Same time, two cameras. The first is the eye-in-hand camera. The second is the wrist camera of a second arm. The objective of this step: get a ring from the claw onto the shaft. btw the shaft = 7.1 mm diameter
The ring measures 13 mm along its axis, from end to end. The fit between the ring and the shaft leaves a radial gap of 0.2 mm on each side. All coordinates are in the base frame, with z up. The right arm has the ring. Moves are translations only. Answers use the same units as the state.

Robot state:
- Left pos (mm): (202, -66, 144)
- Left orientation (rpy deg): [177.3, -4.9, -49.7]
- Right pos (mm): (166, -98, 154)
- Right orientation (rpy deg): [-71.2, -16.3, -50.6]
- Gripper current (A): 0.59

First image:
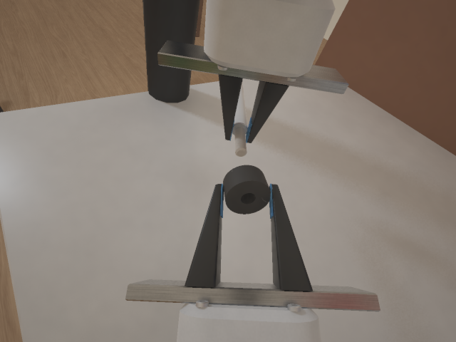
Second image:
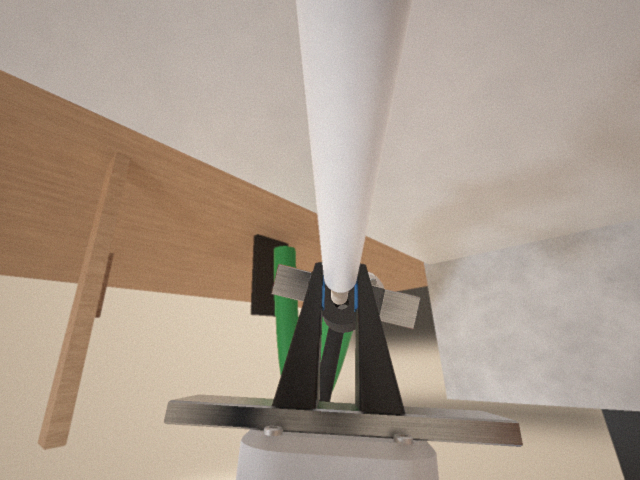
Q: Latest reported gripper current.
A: 0.59 A

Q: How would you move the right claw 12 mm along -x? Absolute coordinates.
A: (154, -98, 154)
